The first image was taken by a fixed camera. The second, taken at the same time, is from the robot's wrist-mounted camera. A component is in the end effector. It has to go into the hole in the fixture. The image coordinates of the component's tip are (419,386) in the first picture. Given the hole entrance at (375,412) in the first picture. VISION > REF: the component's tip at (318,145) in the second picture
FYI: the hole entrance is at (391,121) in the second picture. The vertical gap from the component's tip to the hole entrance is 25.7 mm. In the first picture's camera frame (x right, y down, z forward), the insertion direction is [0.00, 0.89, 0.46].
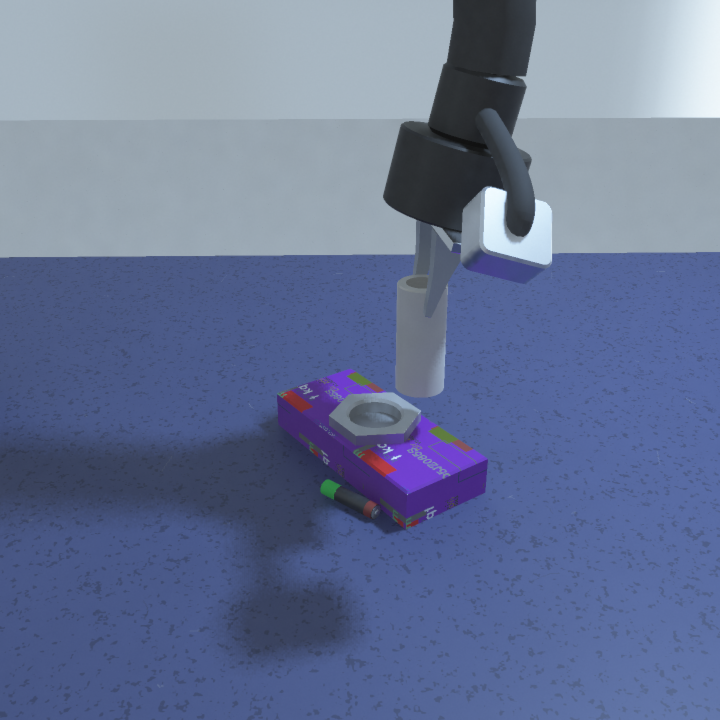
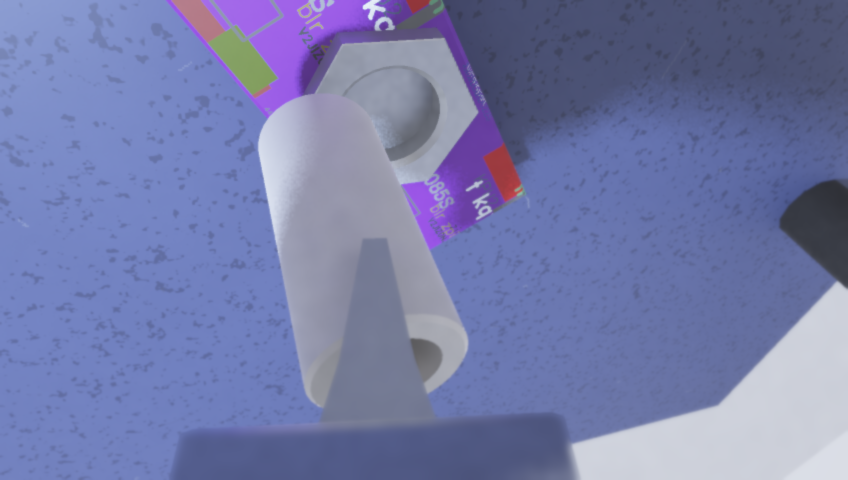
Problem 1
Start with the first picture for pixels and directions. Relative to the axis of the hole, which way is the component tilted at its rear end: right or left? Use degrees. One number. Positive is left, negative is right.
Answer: 0
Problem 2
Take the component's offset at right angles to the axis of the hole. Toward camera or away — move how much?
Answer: 6.9 mm away from the camera.
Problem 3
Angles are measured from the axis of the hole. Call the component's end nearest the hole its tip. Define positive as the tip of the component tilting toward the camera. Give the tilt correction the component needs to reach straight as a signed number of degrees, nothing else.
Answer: -2
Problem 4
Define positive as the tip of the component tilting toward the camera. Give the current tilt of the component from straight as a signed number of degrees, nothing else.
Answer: 2
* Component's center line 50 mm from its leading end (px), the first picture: (421,318)
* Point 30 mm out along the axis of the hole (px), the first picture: (375,374)
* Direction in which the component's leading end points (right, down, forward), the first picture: [0.00, 0.90, 0.43]
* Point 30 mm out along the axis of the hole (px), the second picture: (417,174)
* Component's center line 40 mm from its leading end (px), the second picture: (350,245)
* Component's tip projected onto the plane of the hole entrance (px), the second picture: (303,98)
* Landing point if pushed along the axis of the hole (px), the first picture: (418,418)
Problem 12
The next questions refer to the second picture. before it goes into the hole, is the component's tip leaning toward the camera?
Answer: yes
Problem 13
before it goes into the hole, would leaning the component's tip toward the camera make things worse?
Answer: yes
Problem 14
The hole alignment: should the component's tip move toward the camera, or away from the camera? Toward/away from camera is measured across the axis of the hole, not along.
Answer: Away
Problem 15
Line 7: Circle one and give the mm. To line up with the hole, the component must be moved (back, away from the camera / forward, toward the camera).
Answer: Back, away from the camera, 20.3 mm
